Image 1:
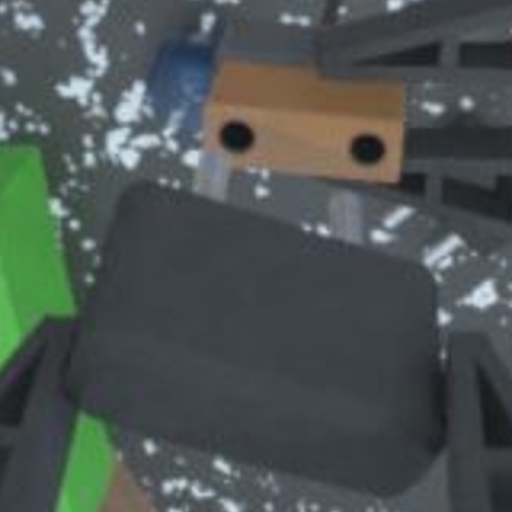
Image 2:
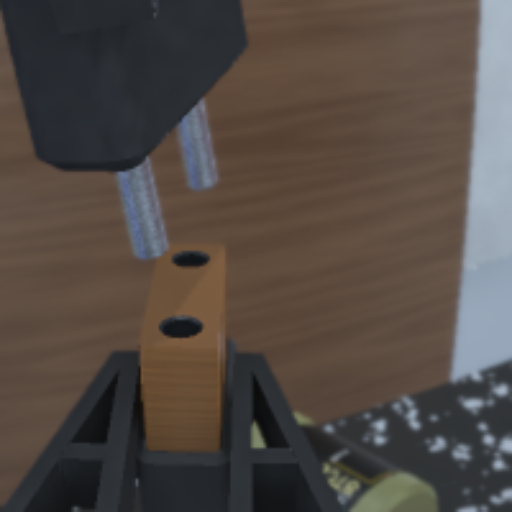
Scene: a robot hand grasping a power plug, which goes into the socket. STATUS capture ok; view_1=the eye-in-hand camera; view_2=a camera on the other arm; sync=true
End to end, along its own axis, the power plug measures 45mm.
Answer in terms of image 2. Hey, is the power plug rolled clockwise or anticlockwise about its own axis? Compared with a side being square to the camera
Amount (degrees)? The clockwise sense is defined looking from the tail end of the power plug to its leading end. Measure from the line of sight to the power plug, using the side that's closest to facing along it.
clockwise, 27 degrees

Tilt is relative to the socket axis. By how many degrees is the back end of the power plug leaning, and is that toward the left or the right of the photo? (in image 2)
9°, toward the left.

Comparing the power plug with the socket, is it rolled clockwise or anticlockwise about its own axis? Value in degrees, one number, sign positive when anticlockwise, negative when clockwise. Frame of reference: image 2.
-17

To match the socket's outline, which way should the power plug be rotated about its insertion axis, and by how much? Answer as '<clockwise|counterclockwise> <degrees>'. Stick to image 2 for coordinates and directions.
counterclockwise 17

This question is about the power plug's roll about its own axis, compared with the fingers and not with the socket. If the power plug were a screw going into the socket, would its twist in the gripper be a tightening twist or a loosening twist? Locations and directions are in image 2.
It would be a tightening twist of 20 degrees.

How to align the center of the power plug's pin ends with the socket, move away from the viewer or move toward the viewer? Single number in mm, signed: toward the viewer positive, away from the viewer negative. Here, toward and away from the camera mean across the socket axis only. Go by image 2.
1.9

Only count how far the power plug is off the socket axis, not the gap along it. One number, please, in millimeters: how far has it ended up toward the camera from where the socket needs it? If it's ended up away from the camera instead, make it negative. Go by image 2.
-1.9 mm

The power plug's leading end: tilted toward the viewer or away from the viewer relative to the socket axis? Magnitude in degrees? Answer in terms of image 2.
away, 2 degrees

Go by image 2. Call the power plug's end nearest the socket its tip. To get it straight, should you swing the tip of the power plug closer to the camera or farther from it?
closer
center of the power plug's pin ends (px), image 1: [281, 180]
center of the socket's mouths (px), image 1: [301, 143]
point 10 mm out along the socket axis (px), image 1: [294, 176]
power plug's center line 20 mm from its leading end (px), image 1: [270, 277]
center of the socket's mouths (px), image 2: [186, 290]
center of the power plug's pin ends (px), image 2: [179, 217]
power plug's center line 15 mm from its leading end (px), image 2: [157, 113]
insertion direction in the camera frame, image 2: [0.00, 0.97, 0.24]
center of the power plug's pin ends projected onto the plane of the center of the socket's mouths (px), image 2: [181, 284]
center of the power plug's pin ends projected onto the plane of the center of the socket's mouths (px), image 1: [288, 147]

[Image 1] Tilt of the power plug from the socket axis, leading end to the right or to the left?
left

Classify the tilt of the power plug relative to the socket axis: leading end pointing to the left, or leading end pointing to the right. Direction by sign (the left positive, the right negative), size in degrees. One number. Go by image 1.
4
